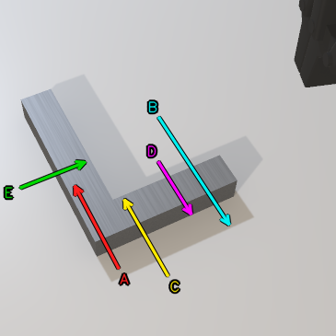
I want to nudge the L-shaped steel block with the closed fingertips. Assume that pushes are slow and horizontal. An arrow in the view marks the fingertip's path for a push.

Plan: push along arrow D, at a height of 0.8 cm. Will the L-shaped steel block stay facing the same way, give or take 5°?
No
